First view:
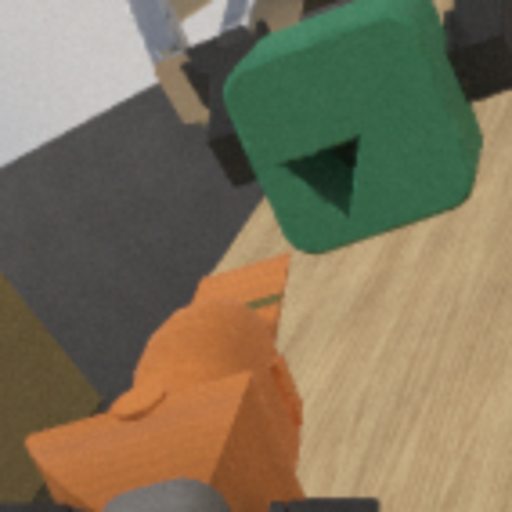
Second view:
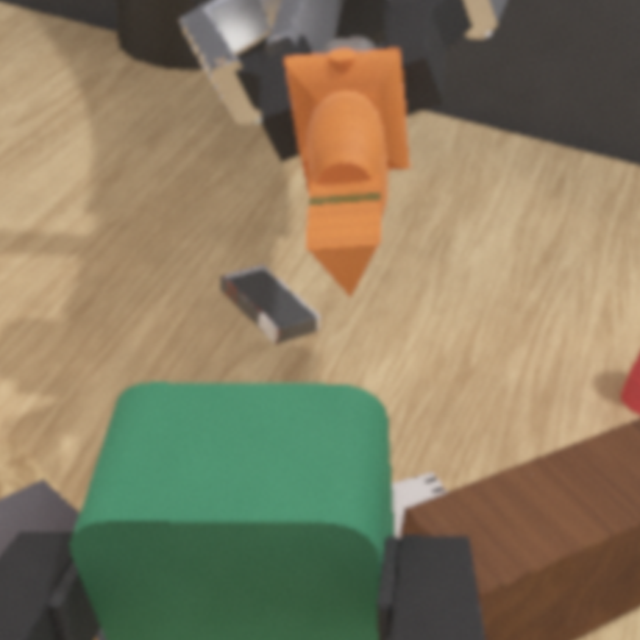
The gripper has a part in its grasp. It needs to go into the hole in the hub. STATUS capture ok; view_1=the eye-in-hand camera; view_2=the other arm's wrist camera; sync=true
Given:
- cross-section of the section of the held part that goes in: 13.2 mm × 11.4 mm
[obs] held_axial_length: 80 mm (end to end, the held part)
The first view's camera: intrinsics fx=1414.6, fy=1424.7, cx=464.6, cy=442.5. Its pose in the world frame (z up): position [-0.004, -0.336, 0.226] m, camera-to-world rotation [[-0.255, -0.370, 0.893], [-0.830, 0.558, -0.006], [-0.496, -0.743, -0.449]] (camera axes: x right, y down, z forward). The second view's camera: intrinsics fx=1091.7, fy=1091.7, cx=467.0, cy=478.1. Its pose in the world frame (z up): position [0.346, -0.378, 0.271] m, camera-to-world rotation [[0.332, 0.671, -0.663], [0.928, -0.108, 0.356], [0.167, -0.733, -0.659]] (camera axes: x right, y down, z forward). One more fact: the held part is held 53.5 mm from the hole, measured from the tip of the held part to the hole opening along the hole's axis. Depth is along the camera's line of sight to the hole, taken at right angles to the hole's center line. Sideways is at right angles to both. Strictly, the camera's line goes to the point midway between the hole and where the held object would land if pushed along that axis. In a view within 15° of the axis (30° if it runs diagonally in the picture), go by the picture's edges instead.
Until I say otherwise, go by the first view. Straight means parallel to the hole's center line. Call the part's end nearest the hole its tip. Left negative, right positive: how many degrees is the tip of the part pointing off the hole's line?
-4.9°
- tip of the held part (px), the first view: x=257, y=288
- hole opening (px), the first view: x=329, y=174
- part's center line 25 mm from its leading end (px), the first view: x=233, y=369
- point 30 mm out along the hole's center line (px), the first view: x=299, y=233
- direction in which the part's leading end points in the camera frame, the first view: [-0.01, -0.49, 0.87]
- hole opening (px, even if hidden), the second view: x=306, y=492
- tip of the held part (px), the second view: x=345, y=264
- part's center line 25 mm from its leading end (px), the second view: x=347, y=193
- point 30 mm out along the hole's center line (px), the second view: x=325, y=355
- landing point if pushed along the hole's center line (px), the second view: x=316, y=489
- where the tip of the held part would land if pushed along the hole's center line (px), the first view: x=320, y=172
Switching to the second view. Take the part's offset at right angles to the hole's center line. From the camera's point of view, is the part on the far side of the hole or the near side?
The near side
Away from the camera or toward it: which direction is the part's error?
Toward the camera.
